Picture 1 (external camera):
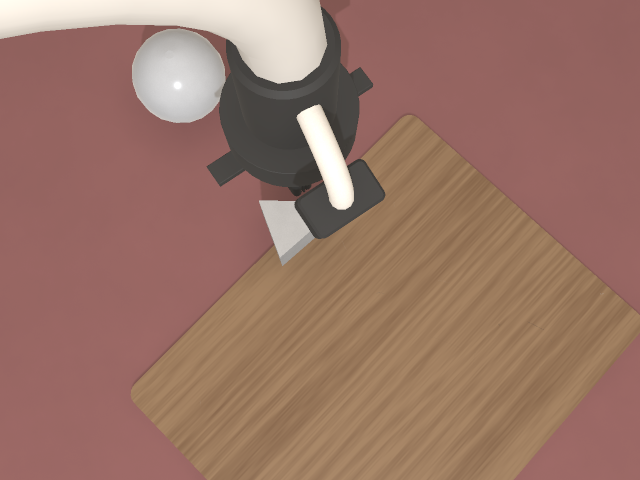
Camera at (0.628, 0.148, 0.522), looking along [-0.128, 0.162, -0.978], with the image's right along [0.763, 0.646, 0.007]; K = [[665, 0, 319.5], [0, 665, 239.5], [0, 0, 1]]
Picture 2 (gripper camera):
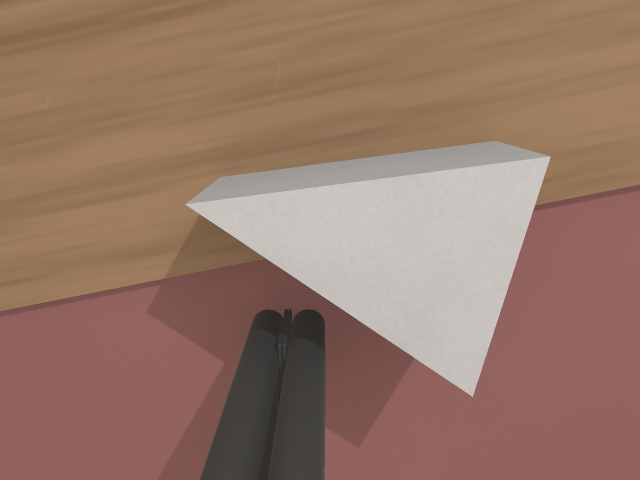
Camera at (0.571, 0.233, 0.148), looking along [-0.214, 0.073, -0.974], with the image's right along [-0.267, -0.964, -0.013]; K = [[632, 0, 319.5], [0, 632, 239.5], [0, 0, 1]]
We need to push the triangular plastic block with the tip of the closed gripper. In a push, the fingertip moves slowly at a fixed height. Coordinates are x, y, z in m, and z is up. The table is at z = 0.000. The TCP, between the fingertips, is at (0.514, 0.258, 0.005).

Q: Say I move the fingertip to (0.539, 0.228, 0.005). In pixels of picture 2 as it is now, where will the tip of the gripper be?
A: (384, 224)

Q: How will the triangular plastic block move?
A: It slides along with almost no turn.
